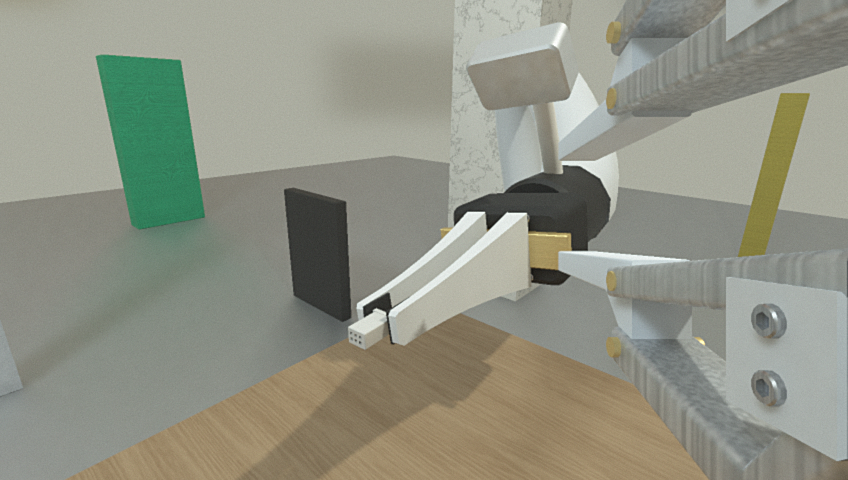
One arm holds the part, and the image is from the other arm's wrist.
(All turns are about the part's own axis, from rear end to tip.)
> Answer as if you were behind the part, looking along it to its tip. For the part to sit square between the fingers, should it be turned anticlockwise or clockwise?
clockwise
